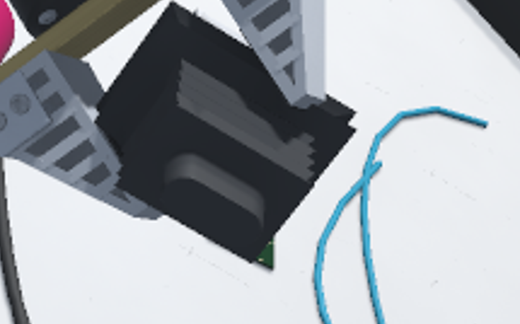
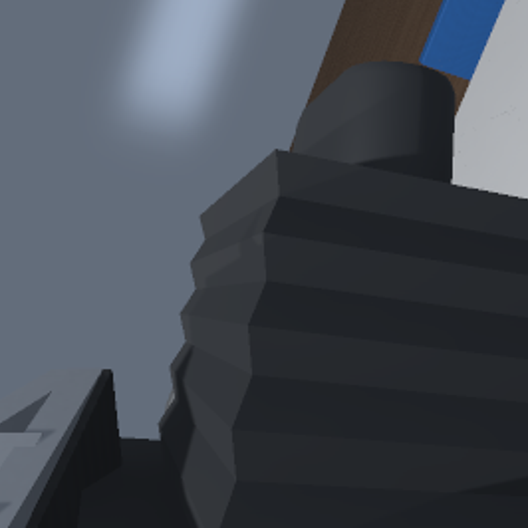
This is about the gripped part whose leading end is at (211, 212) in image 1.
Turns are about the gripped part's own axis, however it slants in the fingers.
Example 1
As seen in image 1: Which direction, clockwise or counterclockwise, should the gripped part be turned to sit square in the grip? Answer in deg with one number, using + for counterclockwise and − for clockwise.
-19
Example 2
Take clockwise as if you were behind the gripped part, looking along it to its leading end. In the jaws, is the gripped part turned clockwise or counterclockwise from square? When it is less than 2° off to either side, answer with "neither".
clockwise
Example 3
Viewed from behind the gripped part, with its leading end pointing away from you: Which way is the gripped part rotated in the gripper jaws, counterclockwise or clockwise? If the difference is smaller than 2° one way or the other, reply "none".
clockwise
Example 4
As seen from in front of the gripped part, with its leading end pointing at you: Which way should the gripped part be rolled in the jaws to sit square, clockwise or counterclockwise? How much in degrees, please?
19° clockwise
